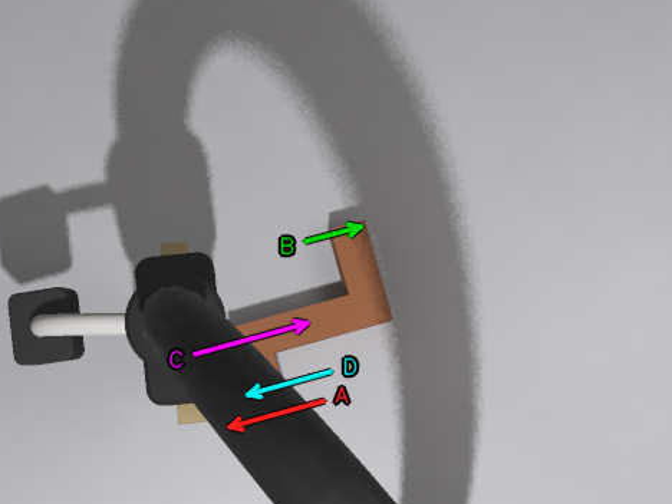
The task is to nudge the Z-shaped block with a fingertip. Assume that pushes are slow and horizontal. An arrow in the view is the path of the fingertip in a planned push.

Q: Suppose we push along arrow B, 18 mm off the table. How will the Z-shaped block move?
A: It slides, and turns clockwise by about 15° (seen from above).
